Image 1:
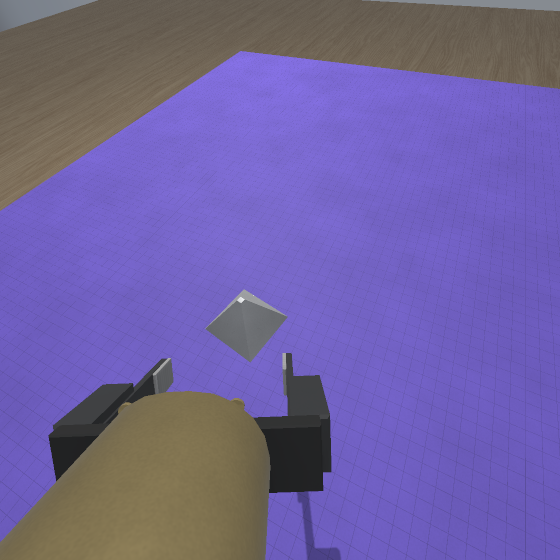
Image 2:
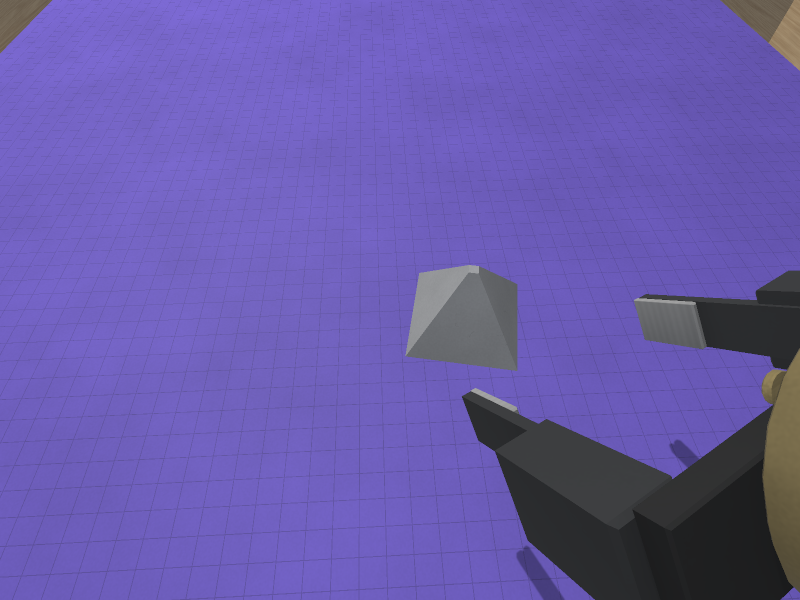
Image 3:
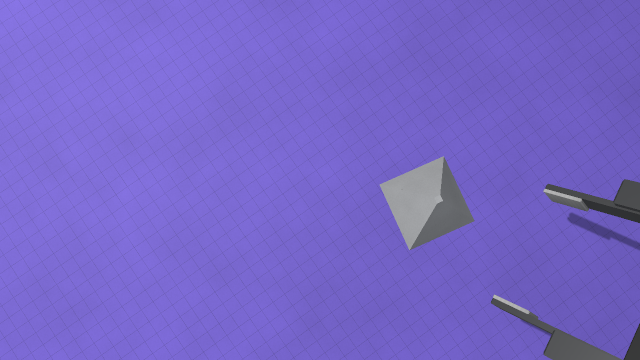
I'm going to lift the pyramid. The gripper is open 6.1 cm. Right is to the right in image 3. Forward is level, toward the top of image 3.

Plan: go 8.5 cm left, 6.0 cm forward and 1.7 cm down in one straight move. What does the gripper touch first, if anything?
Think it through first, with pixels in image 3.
Path of the gripper's tip: [523, 246] to [362, 142]
Height above the table: 4.1 cm to 2.5 cm
Nothing is in the way.
Answer: Nothing
